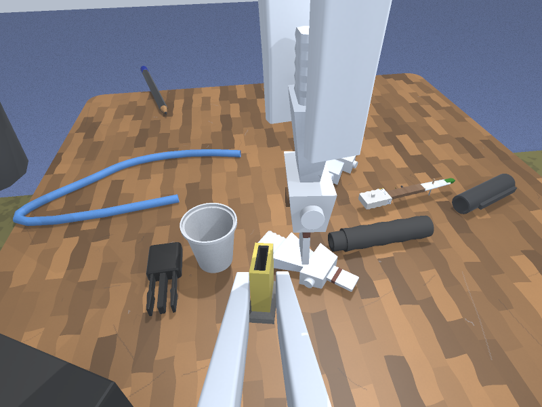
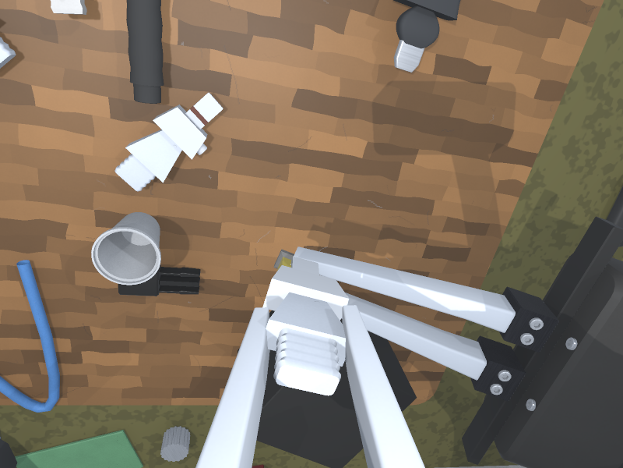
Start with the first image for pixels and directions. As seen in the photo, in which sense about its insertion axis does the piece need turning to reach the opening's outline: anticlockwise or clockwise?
clockwise
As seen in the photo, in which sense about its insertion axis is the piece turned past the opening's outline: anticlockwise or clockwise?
anticlockwise
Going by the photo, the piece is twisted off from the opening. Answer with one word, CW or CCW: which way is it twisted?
CCW
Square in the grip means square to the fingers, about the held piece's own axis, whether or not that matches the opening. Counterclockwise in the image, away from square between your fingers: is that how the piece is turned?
No
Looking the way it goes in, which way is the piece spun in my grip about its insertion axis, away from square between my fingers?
Clockwise
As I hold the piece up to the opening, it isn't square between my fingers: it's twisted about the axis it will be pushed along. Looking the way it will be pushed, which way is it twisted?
Clockwise
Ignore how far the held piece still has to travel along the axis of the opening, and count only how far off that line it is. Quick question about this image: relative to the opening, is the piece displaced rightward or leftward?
It's displaced rightward.
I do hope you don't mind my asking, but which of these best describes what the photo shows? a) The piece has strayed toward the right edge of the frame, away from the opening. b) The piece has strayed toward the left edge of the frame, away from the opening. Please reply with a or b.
a
